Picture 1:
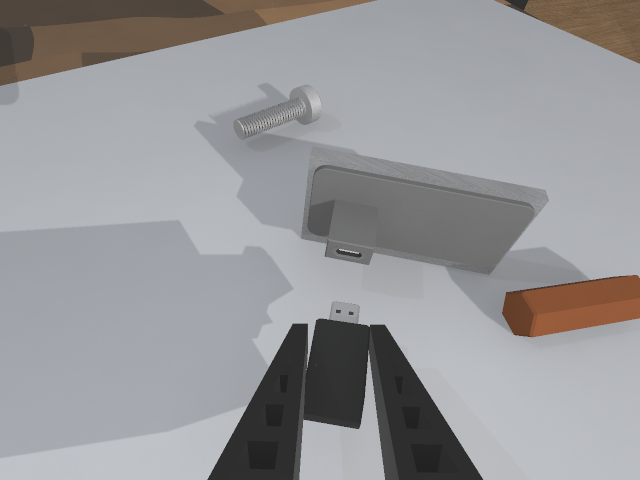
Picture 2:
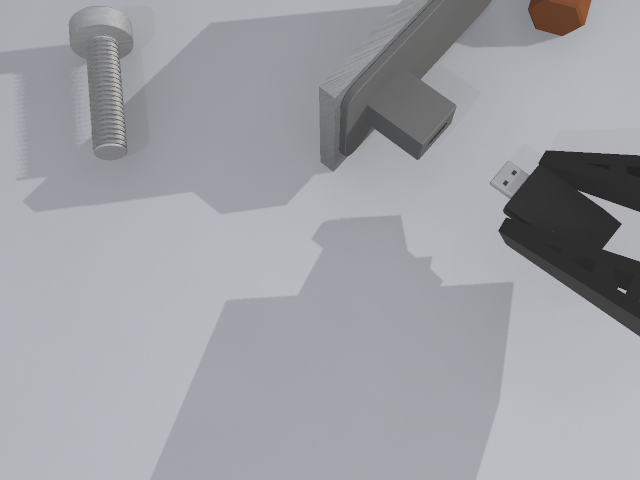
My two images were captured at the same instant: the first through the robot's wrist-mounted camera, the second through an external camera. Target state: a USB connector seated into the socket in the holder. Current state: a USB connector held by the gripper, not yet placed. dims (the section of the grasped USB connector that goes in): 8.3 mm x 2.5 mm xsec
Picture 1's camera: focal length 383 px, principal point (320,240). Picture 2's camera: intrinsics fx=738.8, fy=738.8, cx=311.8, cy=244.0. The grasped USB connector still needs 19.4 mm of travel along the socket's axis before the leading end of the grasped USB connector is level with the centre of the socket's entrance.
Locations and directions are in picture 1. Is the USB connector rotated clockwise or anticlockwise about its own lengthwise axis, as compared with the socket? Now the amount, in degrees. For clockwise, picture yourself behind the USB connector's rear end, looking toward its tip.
6 degrees anticlockwise
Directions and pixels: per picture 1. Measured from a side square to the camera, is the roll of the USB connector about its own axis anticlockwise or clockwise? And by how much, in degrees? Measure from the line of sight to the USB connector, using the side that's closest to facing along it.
1 degree anticlockwise
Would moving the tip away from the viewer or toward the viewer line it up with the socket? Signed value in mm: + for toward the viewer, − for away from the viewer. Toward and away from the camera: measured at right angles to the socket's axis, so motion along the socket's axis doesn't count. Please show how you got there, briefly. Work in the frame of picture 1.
Picture 1: tip at (345,304), socket at (348,253)
Picture 2: tip at (498,172), socket at (437,133)
Let g be the gap along the axis, d the offset away from picture 1's camera, and s the offset to the right in picture 1
s ≈ 1.2 mm
In picture 1 it looks 15.1 mm out along the axis: 0.78 g + 0.62 d = 15.1
In picture 2 it looks 19.1 mm out along the axis: 0.98 g + 0.17 d + 0.07 s = 19.1
Solving: g = 19.4 mm, d = -0.1 mm
Answer: -0.1
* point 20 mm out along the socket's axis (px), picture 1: (341,306)
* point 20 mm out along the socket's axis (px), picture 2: (498,176)
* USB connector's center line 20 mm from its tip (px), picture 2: (561,217)
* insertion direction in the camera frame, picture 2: [-0.76, -0.61, 0.23]
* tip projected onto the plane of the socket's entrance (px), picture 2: (440,130)
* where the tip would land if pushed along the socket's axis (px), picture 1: (352,253)
